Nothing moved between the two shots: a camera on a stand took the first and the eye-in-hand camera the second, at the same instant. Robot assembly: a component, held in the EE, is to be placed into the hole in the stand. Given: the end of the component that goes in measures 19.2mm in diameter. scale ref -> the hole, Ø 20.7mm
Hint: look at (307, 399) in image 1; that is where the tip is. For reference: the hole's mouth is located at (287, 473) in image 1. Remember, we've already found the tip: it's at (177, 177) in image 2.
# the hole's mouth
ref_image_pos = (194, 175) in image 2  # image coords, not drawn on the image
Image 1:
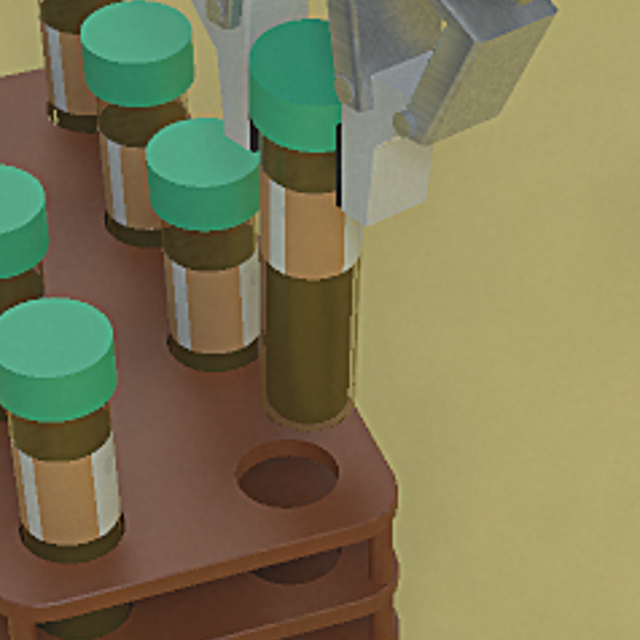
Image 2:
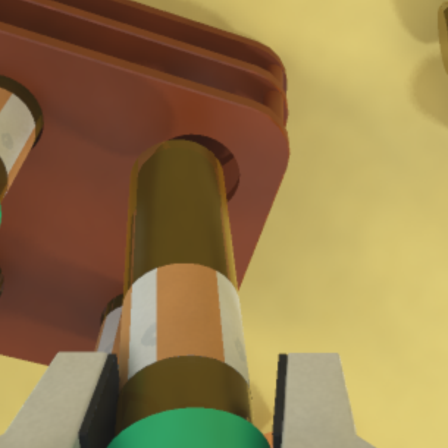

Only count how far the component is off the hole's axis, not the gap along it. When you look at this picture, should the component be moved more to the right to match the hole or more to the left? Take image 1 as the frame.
left
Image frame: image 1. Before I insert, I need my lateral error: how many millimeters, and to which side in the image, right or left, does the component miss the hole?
4.6 mm, right
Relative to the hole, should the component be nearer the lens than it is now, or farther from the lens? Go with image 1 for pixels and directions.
Nearer
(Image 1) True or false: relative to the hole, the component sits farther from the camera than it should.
True
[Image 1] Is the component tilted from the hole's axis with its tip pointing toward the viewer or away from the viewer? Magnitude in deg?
Away, 6 deg
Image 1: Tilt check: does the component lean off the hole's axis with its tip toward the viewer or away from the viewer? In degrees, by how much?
Away, 6 deg
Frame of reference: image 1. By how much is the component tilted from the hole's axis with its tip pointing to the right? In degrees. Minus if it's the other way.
-2
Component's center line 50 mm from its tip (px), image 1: (311, 215)
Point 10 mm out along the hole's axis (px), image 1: (285, 436)
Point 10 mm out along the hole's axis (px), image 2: (190, 197)
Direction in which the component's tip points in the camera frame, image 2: [-0.16, -0.48, 0.86]
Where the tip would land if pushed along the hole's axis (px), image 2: (183, 146)
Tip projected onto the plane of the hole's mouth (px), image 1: (309, 453)
